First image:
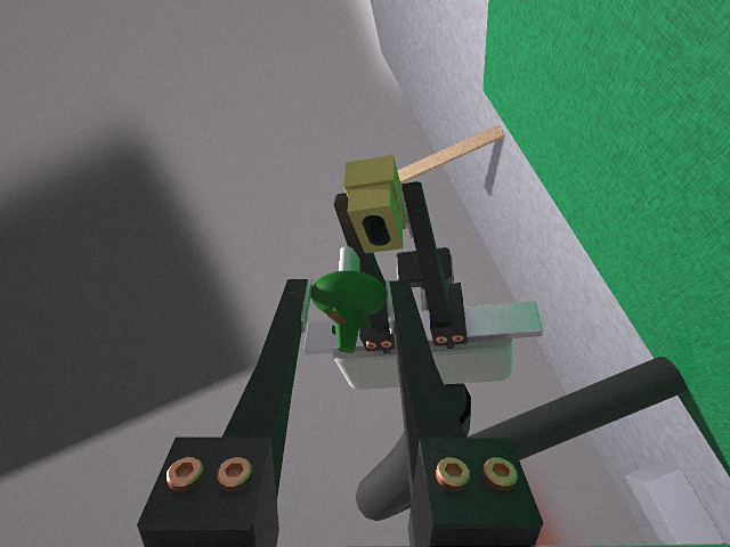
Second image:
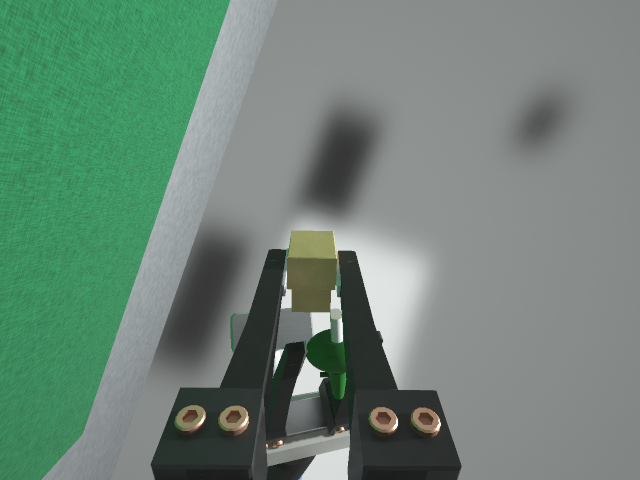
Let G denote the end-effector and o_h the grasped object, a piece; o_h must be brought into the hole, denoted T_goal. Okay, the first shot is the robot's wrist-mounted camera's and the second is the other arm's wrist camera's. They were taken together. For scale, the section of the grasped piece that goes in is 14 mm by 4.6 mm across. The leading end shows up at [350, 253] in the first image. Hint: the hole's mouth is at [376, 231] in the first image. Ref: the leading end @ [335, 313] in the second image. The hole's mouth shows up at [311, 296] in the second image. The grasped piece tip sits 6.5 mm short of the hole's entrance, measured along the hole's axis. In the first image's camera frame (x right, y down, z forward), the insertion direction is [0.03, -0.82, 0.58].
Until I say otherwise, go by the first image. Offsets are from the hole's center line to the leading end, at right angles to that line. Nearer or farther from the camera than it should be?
farther
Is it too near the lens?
No
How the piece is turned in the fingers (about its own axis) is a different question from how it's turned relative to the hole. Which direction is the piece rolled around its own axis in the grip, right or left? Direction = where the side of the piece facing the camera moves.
left
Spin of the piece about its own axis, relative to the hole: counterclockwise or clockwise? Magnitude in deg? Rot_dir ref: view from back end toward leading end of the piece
0°
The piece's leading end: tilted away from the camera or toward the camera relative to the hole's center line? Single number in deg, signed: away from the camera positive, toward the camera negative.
-14
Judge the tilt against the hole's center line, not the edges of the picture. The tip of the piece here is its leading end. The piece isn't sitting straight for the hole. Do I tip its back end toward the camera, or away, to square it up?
Toward
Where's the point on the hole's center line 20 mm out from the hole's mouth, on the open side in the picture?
[375, 276]
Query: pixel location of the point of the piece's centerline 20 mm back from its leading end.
[348, 306]
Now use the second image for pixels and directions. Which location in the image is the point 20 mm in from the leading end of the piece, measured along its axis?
[337, 359]
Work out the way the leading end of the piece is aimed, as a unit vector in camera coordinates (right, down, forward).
[-0.03, -0.99, -0.13]
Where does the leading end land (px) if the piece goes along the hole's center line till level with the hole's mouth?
[336, 300]
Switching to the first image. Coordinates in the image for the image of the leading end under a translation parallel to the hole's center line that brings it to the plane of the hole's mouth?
[351, 239]
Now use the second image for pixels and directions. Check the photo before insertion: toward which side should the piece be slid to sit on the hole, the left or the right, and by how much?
The left, 10.5 mm
